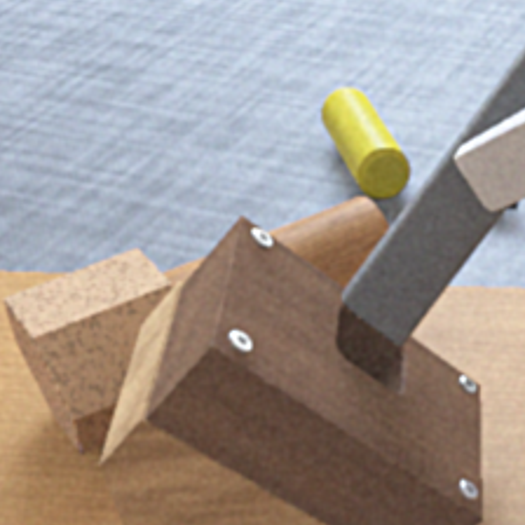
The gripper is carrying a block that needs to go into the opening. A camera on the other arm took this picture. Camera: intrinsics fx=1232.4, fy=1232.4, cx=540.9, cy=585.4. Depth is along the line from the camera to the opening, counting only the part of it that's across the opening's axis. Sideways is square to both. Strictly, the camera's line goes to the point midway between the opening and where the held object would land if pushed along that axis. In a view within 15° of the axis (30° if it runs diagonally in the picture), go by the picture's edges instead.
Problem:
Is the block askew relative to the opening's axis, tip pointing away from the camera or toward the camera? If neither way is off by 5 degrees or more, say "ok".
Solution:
toward
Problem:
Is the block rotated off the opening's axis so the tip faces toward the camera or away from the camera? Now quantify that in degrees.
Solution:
20 degrees toward
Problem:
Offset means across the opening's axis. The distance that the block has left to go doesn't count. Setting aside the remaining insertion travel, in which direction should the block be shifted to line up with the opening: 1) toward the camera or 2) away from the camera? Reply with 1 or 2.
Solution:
2
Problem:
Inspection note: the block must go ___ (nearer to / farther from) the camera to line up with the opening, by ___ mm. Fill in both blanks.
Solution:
Farther from, 2.2 mm
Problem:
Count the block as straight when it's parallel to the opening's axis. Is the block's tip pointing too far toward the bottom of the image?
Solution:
Yes
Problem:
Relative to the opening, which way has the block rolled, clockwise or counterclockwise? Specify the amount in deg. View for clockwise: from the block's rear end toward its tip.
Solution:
13 degrees clockwise
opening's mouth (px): (372, 349)
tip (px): (371, 320)
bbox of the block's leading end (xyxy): [342, 293, 400, 348]
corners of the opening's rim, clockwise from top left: (342, 303), (405, 347), (402, 396), (336, 351)
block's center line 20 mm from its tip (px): (423, 250)
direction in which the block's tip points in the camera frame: [-0.63, 0.75, 0.22]
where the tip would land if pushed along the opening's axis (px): (354, 337)
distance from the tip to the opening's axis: 5.3 mm
